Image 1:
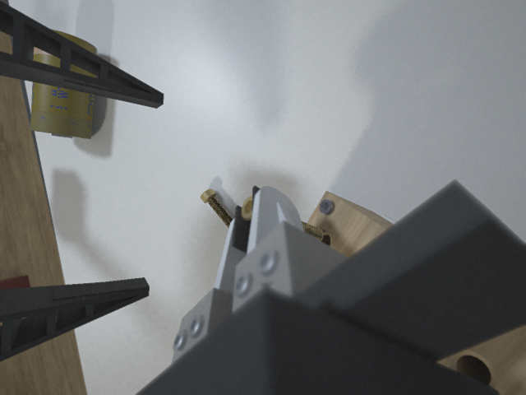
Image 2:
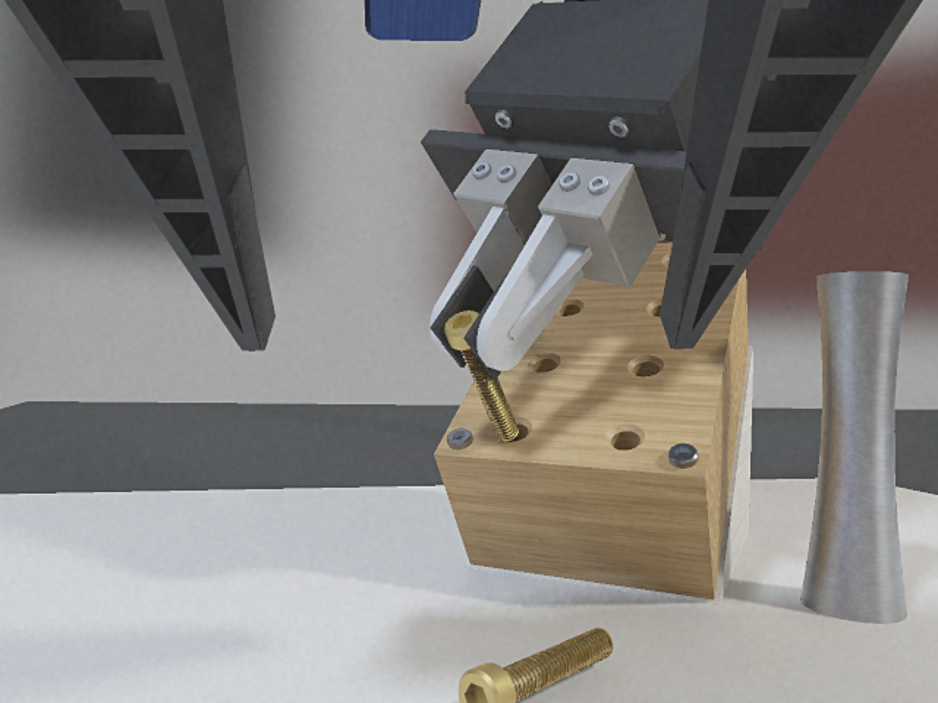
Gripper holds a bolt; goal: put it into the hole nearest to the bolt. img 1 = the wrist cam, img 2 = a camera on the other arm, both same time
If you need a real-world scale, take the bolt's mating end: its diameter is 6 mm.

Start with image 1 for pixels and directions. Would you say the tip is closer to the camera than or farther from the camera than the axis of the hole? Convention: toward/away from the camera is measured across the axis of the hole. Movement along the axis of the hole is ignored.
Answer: farther
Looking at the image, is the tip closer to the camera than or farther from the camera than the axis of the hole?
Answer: farther
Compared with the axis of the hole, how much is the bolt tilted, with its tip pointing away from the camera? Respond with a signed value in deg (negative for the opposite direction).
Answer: -4
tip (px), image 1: [318, 236]
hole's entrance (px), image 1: [321, 241]
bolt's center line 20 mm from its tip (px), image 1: [284, 221]
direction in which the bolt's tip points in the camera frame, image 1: [0.75, 0.35, 0.57]
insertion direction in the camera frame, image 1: [0.74, 0.25, 0.63]
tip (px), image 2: [507, 433]
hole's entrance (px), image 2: [513, 429]
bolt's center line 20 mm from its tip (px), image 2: [484, 377]
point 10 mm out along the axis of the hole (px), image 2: [506, 399]
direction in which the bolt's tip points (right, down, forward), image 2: [0.31, 0.75, 0.59]
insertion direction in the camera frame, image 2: [0.22, 0.81, 0.55]
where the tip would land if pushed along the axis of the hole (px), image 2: [508, 435]
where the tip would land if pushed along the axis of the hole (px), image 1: [318, 236]
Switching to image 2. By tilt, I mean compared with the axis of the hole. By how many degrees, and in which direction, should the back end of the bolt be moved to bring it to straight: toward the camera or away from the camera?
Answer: 3°, away from the camera
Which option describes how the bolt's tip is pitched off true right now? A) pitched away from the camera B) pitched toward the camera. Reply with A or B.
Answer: A
